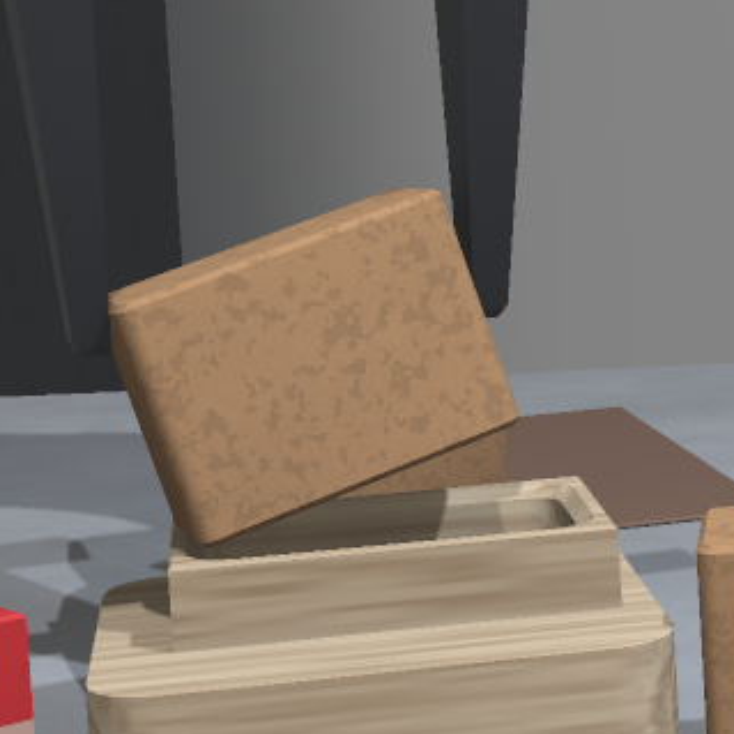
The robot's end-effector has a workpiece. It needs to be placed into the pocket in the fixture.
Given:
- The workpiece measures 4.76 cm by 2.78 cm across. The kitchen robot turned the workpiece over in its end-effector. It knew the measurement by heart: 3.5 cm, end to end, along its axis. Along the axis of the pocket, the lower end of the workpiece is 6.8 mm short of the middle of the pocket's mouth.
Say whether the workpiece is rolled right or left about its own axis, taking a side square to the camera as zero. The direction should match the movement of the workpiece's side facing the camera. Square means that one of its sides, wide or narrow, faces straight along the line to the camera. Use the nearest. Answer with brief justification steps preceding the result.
Across its lower end, its midline runs from (195, 537) to (495, 415)
Square to the camera, that would run from (193, 533) to (499, 418)
So it's rolled about 8° right
So: right

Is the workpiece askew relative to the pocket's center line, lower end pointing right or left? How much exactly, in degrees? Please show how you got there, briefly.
Lower end at (348, 475)
30 mm back along its center line: (277, 278)
If it were straight, that would be at (335, 266)
The difference has a component of 58.5 px left
At about 7.18 px/mm, that's 58.5 / 7.18 = 8.1 mm
Its tail end leans asin(8.1 / 30) = 16° that way, so its lower end points right
So: right, 16 deg

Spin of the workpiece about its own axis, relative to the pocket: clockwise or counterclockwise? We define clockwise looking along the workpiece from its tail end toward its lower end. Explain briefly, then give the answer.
Across its lower end, its midline runs from (195, 537) to (495, 415)
Matched to the pocket, that would run from (193, 533) to (500, 418)
So it's rolled about 9° counterclockwise
So: counterclockwise
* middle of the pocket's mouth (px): (387, 519)
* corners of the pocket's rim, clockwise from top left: (200, 515), (556, 482), (584, 523), (199, 559)
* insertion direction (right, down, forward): [0.05, 1.00, 0.06]
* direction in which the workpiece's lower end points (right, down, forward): [0.32, 0.94, 0.11]
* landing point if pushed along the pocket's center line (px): (351, 522)
